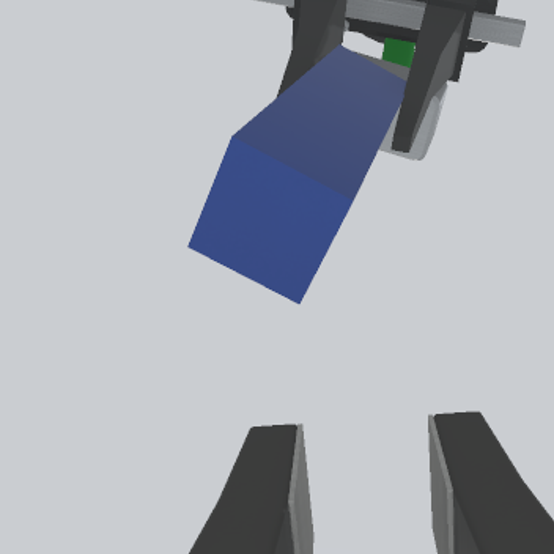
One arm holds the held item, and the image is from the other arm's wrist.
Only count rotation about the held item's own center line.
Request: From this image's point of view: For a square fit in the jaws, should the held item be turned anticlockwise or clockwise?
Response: Anticlockwise
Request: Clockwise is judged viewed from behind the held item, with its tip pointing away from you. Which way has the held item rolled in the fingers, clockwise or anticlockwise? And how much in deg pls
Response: Anticlockwise, 18°
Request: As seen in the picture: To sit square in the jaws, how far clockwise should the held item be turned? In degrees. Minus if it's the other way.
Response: -18
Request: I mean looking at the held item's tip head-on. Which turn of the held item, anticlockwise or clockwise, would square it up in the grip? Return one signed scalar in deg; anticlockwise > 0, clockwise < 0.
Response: 18
